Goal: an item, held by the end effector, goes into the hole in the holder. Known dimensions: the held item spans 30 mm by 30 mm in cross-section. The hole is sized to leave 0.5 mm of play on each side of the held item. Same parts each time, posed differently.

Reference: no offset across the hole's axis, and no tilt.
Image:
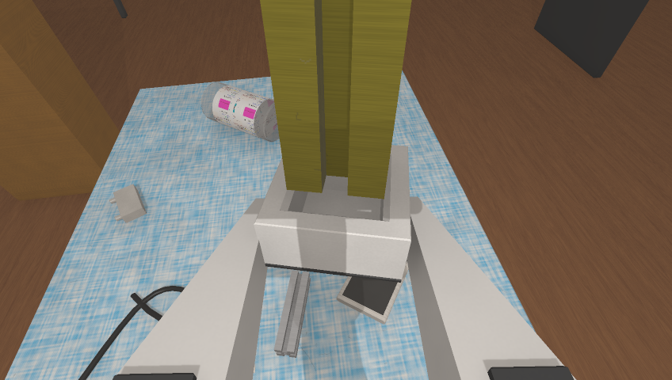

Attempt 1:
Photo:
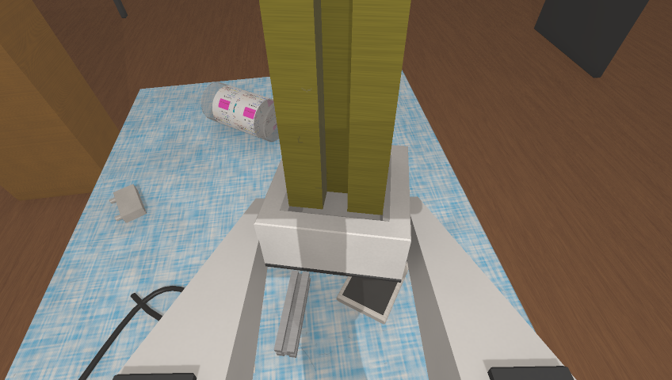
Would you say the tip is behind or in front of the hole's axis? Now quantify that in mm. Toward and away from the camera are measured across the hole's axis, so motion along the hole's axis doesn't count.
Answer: 0.4 mm in front
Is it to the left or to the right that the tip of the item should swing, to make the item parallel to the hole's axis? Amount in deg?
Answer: 0.2° left
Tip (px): (341, 179)
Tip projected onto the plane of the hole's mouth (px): (341, 180)

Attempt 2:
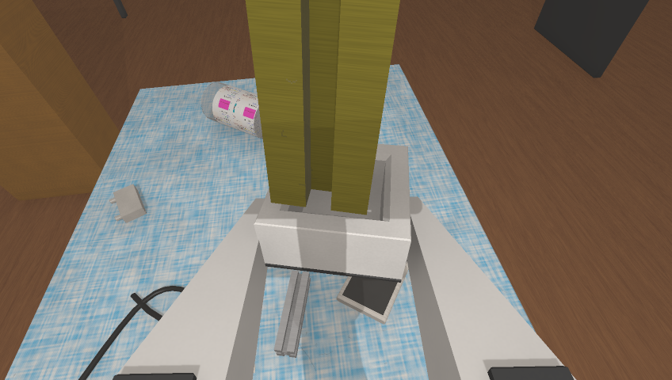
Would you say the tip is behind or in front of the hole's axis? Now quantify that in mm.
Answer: 2.0 mm in front
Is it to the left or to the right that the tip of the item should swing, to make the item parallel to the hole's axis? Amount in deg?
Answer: 2.6° right
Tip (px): (325, 177)
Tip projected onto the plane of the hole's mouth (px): (326, 183)

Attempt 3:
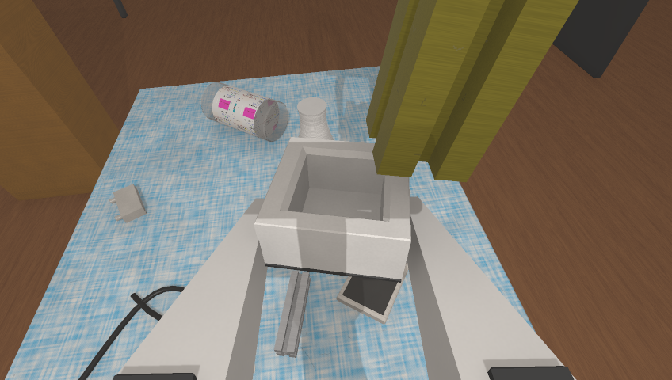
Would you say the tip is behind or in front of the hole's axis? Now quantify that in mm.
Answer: 10.2 mm behind
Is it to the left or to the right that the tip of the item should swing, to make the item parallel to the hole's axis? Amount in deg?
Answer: 9.7° right
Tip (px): (412, 148)
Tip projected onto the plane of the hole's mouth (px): (408, 167)

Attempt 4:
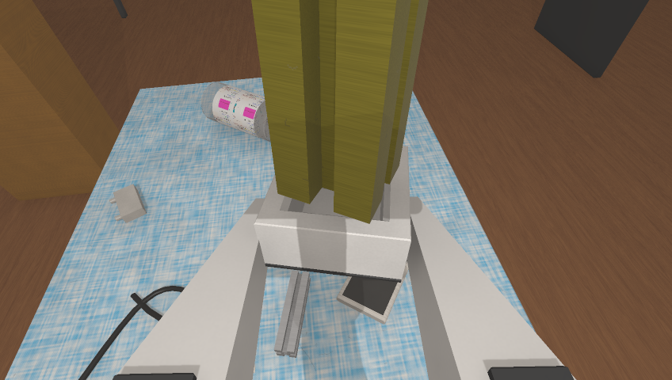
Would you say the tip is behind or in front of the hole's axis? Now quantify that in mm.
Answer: 6.5 mm in front
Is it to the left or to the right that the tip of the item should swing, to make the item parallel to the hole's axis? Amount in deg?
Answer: 0.9° right
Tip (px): (341, 178)
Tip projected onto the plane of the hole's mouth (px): (341, 192)

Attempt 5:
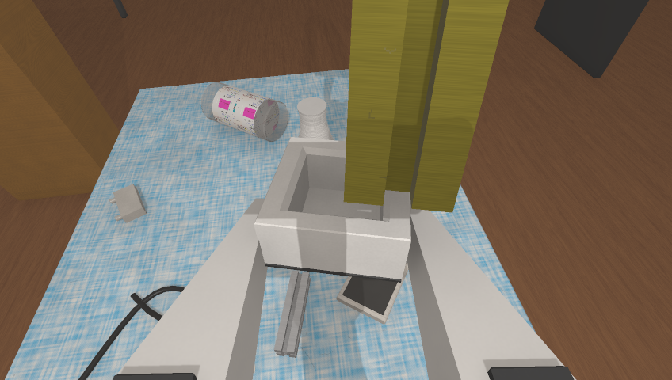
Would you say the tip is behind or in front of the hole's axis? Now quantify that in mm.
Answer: 6.9 mm in front
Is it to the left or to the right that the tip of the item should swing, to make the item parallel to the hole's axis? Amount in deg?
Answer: 0.1° right
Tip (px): (396, 179)
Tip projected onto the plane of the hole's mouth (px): (393, 197)
